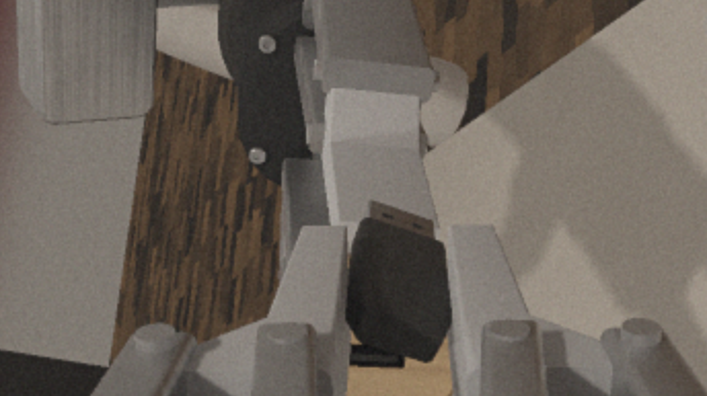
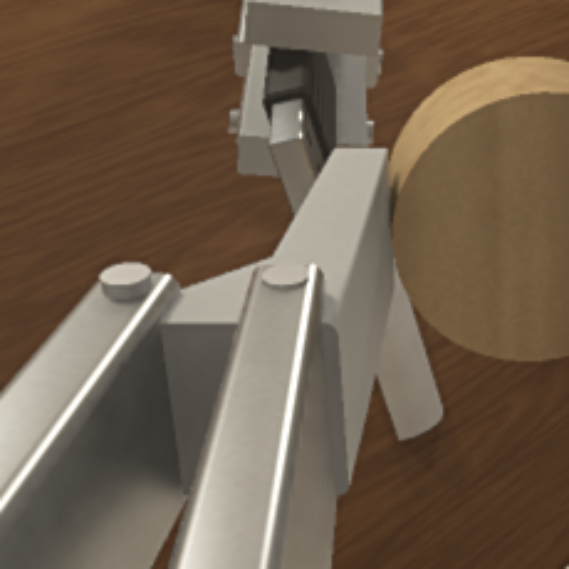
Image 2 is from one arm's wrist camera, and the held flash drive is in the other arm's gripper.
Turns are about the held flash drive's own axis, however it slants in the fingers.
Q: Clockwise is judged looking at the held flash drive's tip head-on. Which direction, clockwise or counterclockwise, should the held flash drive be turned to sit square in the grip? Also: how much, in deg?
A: Clockwise, 20 deg

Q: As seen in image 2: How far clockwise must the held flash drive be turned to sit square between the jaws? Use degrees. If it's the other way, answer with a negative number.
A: 20

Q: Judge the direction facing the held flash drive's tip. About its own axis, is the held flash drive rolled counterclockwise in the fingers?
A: Yes
